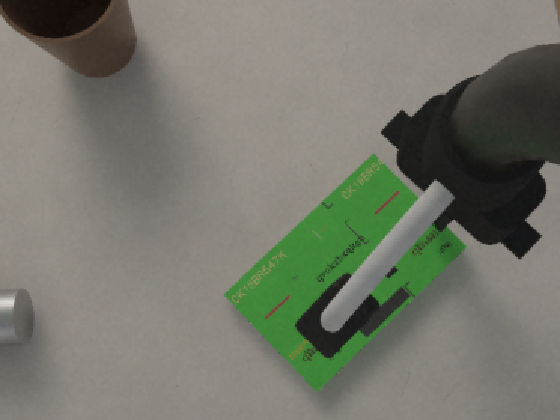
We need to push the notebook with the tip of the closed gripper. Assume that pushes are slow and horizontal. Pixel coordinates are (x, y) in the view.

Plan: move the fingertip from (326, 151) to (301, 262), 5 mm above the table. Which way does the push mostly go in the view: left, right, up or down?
down

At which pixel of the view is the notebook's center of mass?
(345, 271)

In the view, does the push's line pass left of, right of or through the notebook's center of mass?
Left of it

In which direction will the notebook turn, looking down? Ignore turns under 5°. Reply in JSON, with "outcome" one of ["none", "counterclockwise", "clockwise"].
{"outcome": "counterclockwise"}
